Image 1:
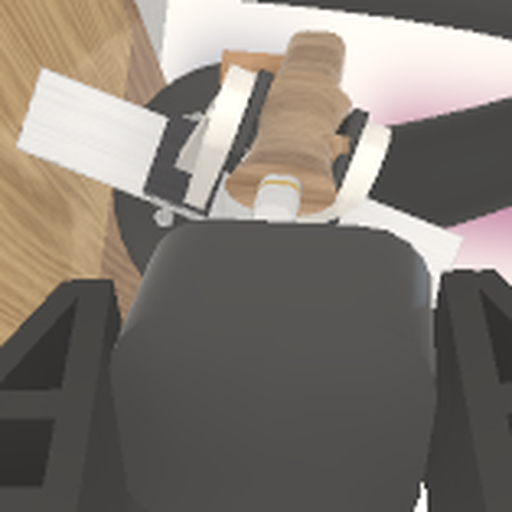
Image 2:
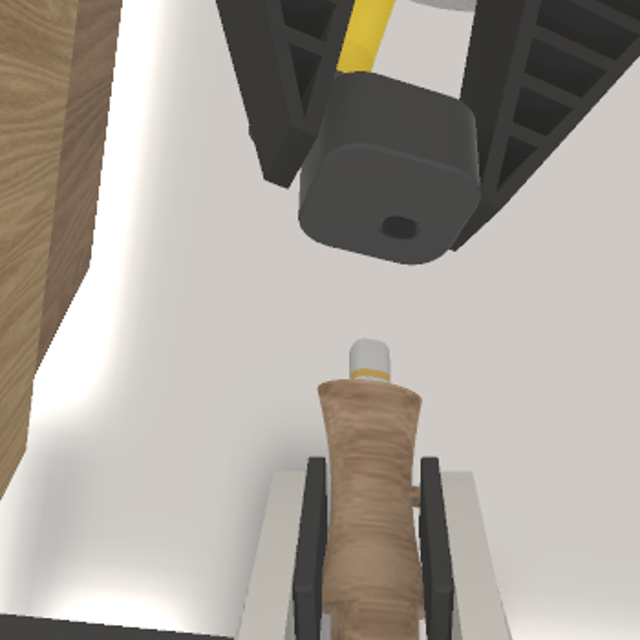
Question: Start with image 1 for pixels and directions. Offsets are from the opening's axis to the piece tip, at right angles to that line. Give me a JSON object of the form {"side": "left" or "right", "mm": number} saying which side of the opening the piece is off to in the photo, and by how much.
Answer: {"side": "left", "mm": 7}
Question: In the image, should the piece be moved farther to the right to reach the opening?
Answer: Yes
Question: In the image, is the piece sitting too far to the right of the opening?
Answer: No
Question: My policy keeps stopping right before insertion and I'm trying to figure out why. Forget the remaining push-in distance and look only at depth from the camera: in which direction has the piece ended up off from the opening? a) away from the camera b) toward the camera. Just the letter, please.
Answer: a
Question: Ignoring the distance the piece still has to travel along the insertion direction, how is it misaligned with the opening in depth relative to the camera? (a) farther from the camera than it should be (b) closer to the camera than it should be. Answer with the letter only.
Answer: a
